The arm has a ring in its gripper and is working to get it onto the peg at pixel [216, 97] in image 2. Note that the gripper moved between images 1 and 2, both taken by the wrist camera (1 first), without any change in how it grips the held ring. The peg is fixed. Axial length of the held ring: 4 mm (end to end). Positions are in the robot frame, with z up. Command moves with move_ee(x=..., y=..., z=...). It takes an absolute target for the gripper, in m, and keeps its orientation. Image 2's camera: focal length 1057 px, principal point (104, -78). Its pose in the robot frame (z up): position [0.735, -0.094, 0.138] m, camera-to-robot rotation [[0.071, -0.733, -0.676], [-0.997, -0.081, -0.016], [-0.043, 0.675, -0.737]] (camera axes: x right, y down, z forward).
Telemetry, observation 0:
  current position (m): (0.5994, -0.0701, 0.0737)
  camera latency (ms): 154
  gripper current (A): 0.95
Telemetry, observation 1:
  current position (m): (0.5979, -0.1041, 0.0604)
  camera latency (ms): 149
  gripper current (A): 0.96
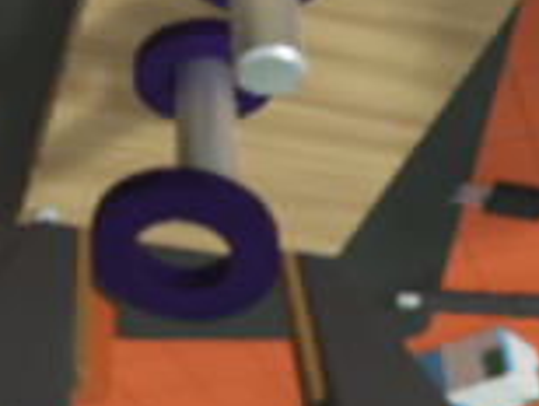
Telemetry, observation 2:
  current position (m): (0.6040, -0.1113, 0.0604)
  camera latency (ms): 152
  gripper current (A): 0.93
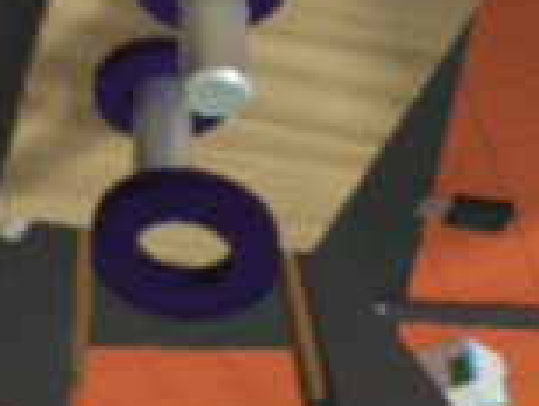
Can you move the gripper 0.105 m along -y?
move_ee(x=0.6040, y=-0.2163, z=0.0604)
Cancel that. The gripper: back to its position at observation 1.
move_ee(x=0.5979, y=-0.1041, z=0.0604)
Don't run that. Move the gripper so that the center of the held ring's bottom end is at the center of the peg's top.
move_ee(x=0.6095, y=-0.1157, z=0.0403)
